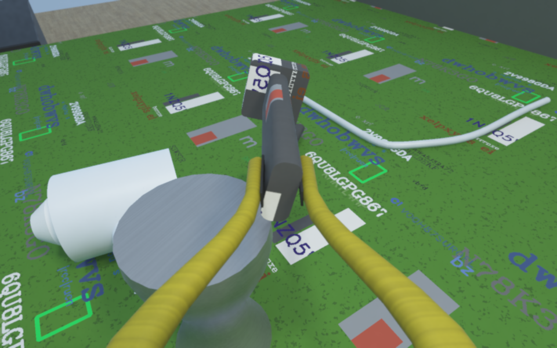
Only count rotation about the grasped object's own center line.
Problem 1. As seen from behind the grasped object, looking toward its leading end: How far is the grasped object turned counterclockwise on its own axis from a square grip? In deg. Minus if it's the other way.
-16

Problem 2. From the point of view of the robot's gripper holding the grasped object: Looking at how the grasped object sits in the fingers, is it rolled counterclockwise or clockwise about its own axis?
Clockwise
